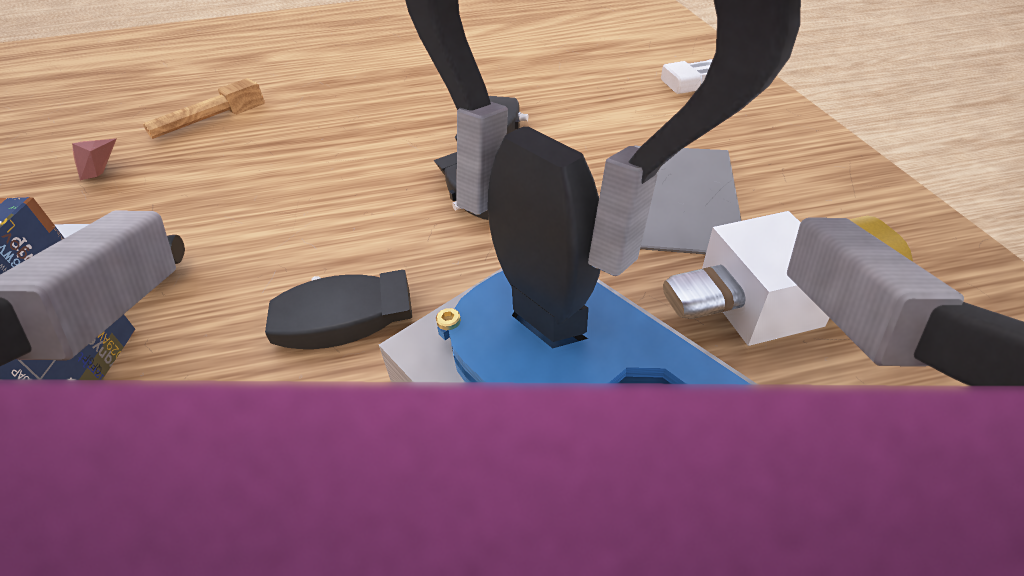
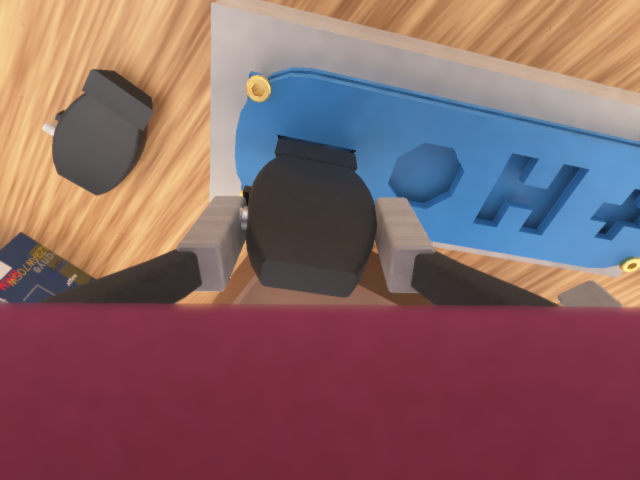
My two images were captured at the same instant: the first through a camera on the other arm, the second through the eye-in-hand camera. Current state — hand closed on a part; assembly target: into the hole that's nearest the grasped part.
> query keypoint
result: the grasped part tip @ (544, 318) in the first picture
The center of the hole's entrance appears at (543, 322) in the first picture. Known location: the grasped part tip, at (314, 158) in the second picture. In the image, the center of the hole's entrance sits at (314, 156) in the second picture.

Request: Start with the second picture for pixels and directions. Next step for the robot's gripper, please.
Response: It's lined up and straight, so guide it straight in.
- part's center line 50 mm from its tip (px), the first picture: (542, 153)
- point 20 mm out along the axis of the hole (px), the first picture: (543, 267)
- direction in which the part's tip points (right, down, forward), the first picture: [0.05, 0.72, 0.69]
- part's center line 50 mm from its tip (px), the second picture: (308, 272)
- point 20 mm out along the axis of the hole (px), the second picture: (312, 189)
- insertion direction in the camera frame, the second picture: [0.00, -0.62, 0.79]
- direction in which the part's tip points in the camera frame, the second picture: [0.00, -0.62, 0.79]
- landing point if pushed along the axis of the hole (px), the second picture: (314, 156)
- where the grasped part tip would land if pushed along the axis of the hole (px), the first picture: (544, 322)
